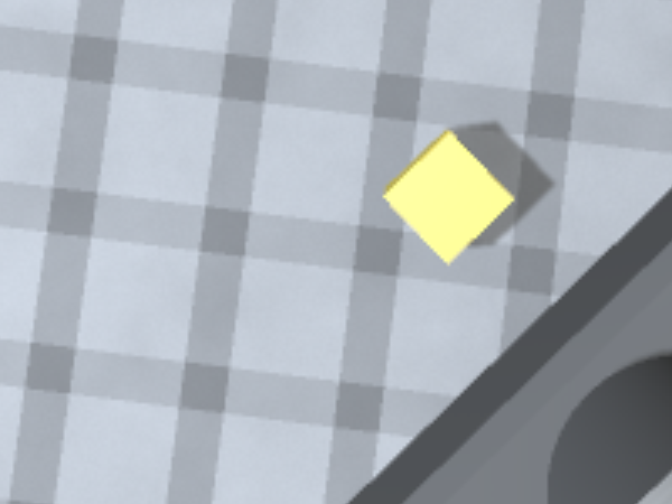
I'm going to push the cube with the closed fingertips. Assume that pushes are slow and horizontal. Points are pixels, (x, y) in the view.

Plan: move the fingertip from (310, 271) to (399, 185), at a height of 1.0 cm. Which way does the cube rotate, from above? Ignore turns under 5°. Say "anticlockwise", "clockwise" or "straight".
clockwise
